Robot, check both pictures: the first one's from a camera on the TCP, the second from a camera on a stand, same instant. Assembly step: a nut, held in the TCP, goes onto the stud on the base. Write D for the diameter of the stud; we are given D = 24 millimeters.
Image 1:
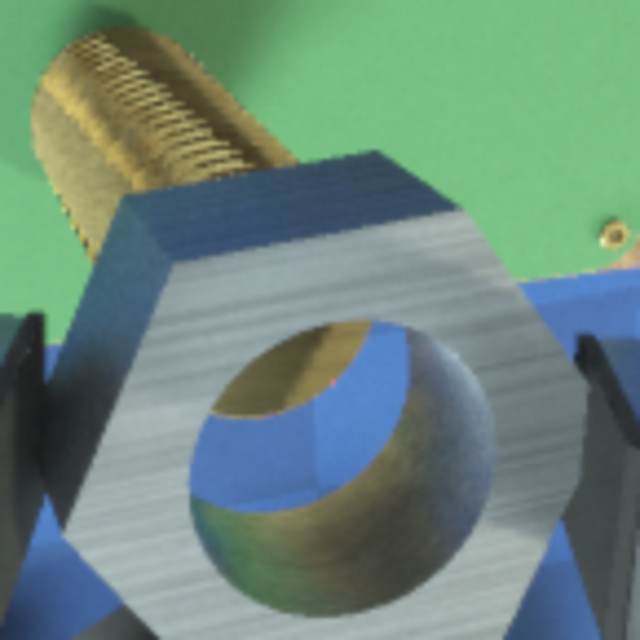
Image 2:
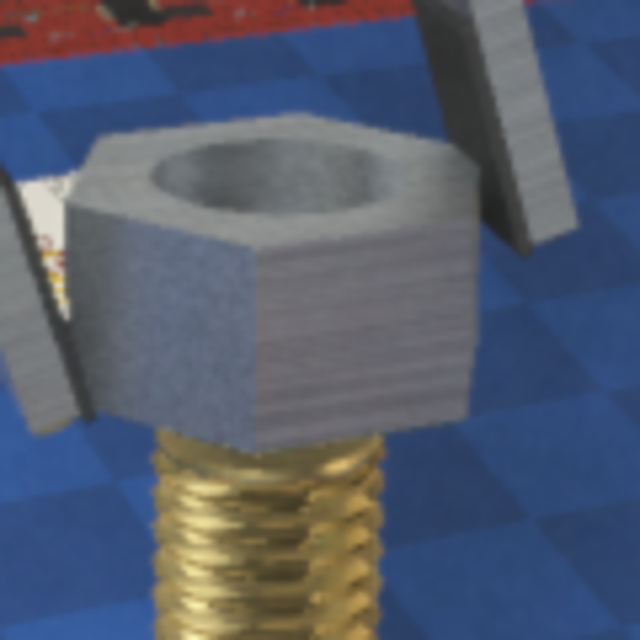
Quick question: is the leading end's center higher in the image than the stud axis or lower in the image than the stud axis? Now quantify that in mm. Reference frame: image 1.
4.3 mm lower
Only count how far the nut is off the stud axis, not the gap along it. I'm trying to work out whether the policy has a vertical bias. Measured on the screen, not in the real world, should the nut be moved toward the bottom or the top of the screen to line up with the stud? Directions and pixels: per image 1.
Top
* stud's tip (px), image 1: [259, 306]
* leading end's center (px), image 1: [275, 382]
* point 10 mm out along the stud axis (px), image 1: [288, 346]
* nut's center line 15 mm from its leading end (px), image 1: [325, 447]
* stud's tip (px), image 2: [269, 425]
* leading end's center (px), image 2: [278, 372]
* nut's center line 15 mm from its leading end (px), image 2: [279, 228]
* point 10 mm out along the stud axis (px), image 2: [270, 334]
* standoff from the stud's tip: 7.7 mm
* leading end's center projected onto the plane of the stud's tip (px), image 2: [278, 443]
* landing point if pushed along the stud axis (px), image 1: [253, 350]
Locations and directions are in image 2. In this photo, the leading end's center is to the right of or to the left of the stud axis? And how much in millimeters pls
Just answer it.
0.9 mm right
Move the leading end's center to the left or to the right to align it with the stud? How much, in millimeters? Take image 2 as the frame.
0.9 mm left
